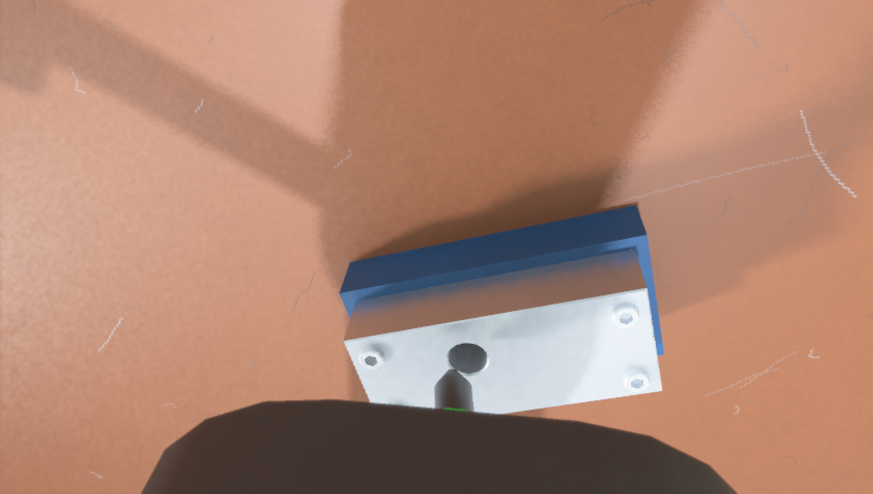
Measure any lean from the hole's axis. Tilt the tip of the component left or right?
Right

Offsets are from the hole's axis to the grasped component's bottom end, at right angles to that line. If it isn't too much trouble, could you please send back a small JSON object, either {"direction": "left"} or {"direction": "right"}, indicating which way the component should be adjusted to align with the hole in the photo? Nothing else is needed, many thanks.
{"direction": "right"}

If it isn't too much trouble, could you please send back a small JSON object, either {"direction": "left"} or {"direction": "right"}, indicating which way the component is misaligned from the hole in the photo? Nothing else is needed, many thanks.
{"direction": "left"}

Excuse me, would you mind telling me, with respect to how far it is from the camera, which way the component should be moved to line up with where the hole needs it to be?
Farther from the camera

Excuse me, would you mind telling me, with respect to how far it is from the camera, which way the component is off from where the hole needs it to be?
Too near the camera

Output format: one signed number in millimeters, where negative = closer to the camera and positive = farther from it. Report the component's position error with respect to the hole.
-1.5

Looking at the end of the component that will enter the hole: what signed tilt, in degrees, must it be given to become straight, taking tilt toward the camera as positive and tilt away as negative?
-3°

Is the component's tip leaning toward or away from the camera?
It's leaning toward the camera.

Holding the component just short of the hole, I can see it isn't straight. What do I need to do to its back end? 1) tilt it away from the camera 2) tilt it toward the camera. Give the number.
2
